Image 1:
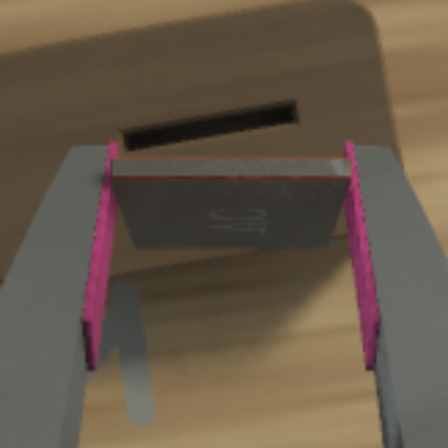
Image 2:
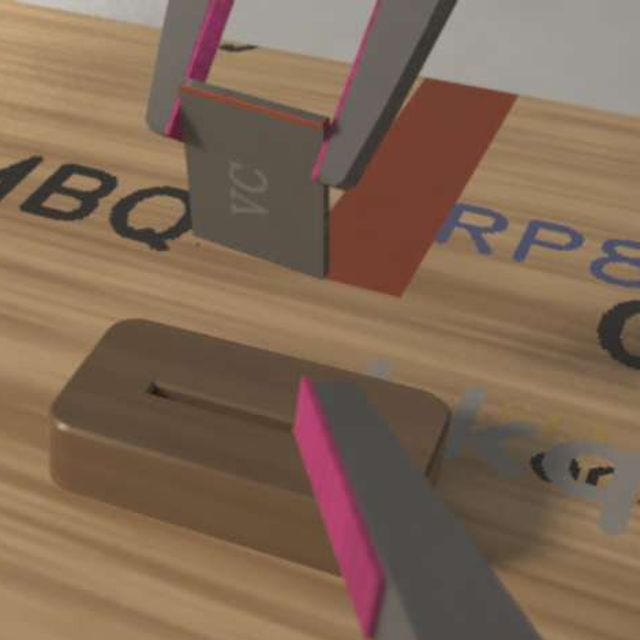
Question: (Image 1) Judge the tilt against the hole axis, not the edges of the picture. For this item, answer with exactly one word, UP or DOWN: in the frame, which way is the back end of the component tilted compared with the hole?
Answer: UP
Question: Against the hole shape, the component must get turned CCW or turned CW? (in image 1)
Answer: CCW
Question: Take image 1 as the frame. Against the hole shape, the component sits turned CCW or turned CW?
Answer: CW
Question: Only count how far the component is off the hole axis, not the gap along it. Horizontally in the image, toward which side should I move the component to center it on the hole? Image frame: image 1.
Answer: The left.
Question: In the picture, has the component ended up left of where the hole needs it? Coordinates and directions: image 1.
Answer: No
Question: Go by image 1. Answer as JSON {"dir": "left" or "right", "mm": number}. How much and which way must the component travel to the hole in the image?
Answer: {"dir": "left", "mm": 3}
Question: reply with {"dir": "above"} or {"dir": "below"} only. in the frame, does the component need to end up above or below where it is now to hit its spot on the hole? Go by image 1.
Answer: {"dir": "above"}
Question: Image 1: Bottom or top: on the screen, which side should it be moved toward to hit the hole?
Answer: top
